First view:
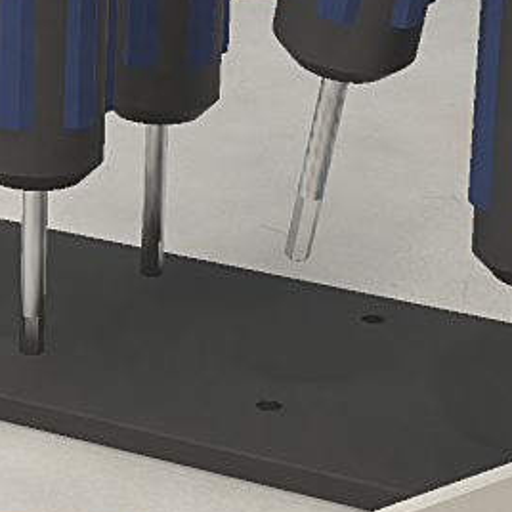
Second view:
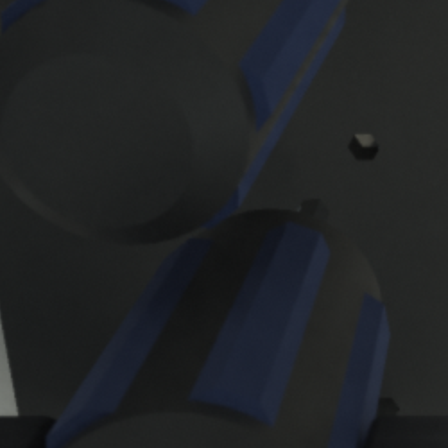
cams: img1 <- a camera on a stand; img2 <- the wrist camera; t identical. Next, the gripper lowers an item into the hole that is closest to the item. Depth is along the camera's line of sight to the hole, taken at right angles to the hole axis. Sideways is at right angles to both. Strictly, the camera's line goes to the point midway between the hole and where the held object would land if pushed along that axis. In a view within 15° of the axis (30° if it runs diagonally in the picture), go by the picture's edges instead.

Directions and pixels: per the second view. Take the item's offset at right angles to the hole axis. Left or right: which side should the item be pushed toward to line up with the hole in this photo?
right
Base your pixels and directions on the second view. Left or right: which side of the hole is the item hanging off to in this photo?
left
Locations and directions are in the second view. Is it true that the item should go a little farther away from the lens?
Yes
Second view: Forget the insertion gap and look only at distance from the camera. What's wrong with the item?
Too close to the camera.
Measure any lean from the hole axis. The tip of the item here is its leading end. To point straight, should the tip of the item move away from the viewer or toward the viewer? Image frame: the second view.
toward
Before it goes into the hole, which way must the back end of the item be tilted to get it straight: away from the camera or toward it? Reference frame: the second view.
The back end must be tilted 14.2° away from the camera.
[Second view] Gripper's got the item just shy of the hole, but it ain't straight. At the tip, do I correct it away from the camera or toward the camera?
Toward
